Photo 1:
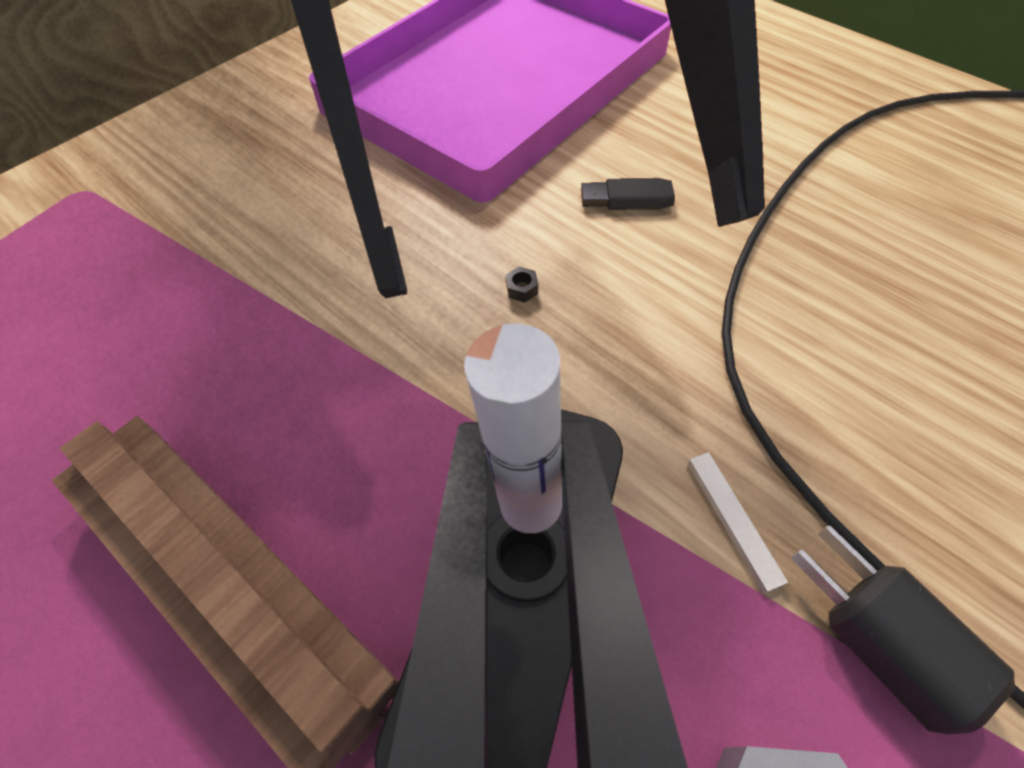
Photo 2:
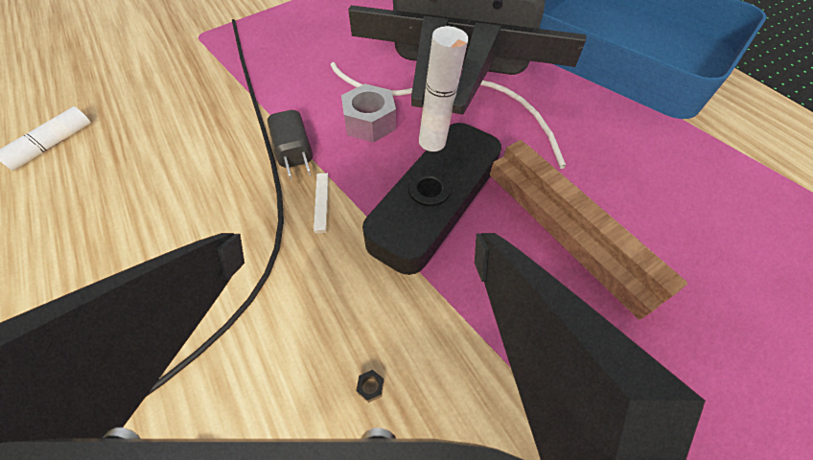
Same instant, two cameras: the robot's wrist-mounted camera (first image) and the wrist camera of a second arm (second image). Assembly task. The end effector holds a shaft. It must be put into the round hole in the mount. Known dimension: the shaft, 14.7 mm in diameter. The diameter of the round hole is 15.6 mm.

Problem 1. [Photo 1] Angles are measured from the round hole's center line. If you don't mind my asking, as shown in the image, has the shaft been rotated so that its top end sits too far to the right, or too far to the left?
Its top end sits 3° too far to the left.
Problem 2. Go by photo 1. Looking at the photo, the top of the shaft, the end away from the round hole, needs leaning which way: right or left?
right
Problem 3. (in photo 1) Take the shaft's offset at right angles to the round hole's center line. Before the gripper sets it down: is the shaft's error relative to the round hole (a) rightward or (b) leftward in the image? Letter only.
a
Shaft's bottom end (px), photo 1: (531, 502)
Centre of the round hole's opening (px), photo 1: (525, 551)
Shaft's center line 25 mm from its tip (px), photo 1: (524, 457)
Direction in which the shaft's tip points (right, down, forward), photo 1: [0.08, 0.53, 0.84]
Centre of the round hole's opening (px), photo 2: (429, 186)
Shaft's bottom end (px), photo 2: (432, 141)
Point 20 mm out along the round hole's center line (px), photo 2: (431, 164)
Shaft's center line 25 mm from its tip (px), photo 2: (438, 104)
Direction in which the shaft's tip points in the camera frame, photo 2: [-0.07, 0.53, 0.85]
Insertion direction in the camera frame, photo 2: [-0.01, 0.55, 0.84]
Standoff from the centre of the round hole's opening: 38.4 mm
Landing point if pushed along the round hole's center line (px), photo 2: (427, 186)
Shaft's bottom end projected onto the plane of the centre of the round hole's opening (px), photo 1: (529, 550)
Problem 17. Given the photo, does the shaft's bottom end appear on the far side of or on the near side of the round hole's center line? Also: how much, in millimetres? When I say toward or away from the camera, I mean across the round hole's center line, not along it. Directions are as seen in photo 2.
0.2 mm to the near side
